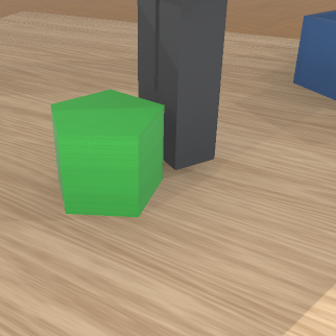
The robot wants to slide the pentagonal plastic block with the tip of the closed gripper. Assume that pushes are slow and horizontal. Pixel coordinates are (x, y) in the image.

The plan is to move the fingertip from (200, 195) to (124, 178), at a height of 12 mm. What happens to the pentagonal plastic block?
It slides, and turns clockwise by about 30° (seen from above).
